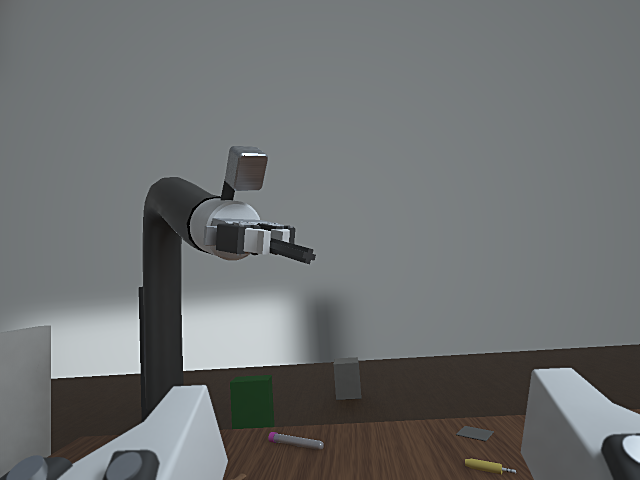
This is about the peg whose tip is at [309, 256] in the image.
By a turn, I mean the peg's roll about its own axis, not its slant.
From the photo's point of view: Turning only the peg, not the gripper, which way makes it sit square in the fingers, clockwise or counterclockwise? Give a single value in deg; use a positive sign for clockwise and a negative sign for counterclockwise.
-12
